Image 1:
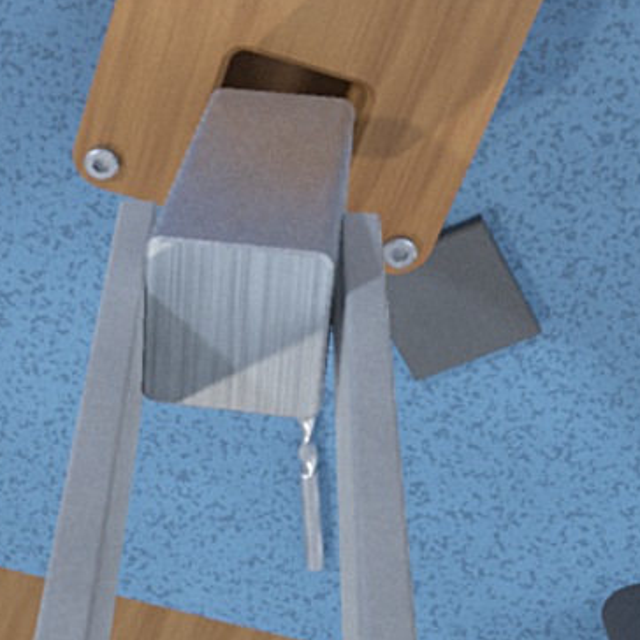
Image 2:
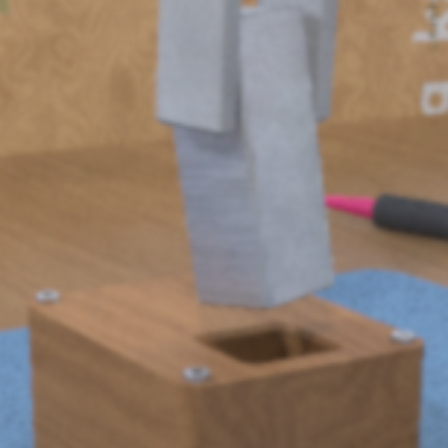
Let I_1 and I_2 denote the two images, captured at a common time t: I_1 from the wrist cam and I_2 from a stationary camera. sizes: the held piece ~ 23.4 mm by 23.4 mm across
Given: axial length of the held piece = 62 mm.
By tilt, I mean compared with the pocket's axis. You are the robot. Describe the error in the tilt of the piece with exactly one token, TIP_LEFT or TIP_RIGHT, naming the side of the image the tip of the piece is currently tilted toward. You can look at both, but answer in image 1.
TIP_RIGHT

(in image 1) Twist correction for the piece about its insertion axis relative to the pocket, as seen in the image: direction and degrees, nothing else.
clockwise 15°

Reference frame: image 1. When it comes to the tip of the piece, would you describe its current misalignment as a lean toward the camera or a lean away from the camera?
Away
